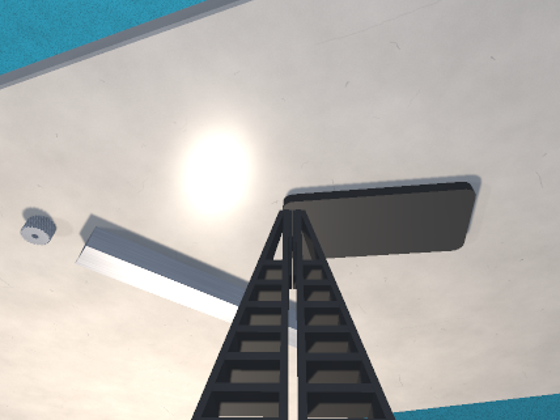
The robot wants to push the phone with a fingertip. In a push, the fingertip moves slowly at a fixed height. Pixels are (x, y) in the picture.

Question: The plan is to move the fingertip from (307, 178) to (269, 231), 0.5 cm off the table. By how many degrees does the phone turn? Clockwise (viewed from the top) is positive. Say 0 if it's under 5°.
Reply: -17
